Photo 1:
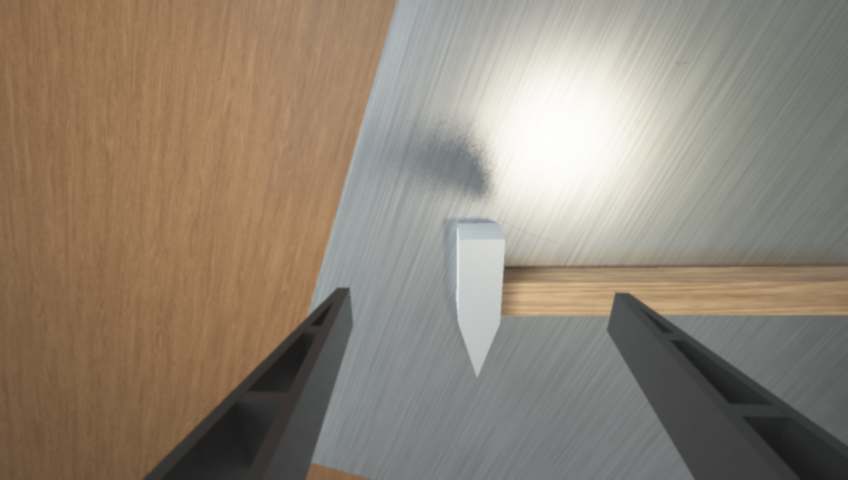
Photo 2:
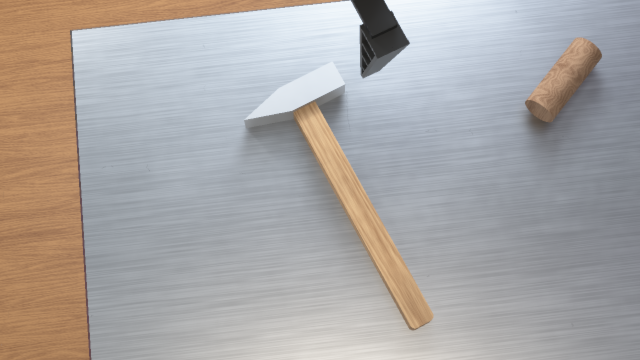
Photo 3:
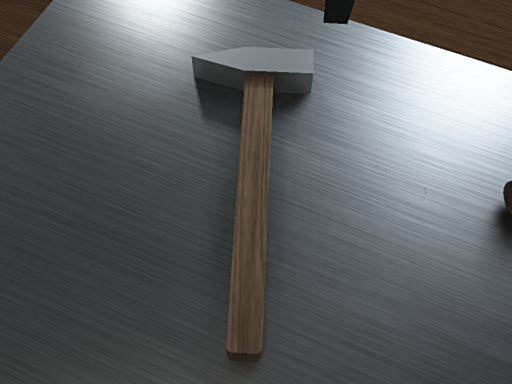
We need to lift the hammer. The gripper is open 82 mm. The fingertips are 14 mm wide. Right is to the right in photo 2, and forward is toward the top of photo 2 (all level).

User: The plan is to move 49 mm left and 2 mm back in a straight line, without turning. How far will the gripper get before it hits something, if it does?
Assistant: All the way
